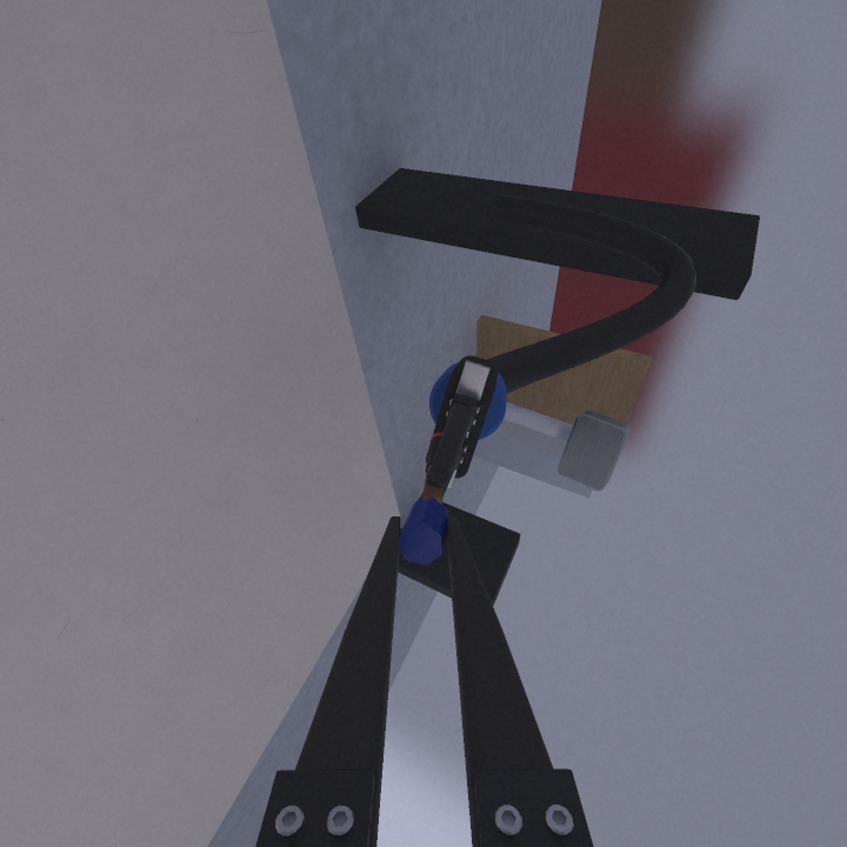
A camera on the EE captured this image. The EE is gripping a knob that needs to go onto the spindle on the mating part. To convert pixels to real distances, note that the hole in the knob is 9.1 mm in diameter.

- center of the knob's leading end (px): (429, 517)
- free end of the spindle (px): (431, 504)
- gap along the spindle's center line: 0.0175 m
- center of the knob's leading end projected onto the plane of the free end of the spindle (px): (432, 496)
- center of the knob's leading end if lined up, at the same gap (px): (429, 526)
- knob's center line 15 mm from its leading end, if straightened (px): (426, 538)

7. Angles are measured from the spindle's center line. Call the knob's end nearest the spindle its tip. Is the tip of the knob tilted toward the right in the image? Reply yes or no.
yes

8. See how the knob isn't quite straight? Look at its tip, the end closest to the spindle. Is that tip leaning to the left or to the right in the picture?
Right

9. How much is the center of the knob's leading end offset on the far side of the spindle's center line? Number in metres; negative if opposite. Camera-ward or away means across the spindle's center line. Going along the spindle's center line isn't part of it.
-0.0038

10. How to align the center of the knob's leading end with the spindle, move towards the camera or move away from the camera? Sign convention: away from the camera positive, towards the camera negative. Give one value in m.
0.0038

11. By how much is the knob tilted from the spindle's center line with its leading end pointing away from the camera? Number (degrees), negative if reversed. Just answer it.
3

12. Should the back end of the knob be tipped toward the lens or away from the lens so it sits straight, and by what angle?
Away from the lens, 3°
